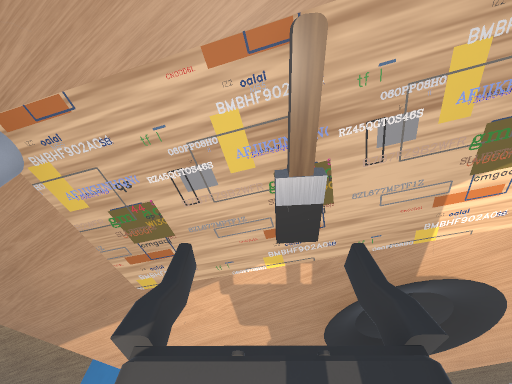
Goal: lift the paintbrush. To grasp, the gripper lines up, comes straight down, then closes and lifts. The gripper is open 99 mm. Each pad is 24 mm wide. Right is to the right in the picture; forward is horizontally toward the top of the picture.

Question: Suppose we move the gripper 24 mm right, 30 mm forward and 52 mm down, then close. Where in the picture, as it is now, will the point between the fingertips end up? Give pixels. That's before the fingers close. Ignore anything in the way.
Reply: (299, 174)

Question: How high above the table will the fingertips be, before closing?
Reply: 7 mm

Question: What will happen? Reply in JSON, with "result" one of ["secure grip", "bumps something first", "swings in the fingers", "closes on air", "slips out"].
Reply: {"result": "secure grip"}
